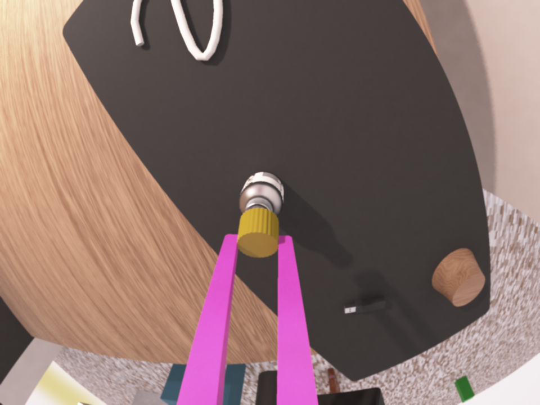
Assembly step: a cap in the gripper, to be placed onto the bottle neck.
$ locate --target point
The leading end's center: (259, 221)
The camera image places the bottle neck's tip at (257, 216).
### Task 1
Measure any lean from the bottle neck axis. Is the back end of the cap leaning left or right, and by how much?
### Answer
Right, 6.3°

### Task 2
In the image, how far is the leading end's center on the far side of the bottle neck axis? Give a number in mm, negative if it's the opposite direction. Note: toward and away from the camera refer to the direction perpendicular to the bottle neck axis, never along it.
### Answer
-3.1

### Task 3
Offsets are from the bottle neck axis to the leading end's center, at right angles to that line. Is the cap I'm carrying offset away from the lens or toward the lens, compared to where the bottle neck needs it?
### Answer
It's offset toward the lens.

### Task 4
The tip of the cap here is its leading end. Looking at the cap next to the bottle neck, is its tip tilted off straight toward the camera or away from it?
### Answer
Its tip is tilted off toward the camera.

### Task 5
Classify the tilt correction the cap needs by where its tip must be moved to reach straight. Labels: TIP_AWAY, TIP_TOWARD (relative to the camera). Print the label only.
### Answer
TIP_AWAY

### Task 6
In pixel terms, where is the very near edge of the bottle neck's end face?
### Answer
(260, 203)

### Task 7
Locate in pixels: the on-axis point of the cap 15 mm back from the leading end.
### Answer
(257, 242)

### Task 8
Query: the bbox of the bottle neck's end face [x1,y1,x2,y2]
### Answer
[243, 203, 271, 228]

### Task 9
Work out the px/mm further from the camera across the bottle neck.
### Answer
1.4

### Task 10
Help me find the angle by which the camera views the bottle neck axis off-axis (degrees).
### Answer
26.6°

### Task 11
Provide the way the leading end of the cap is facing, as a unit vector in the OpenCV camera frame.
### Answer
[0.02, -0.67, 0.74]

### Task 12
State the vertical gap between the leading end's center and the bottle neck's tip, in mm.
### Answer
12.6 mm

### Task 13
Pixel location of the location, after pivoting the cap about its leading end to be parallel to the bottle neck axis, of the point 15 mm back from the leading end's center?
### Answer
(256, 234)

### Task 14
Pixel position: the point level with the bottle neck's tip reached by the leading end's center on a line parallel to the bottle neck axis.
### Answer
(261, 212)
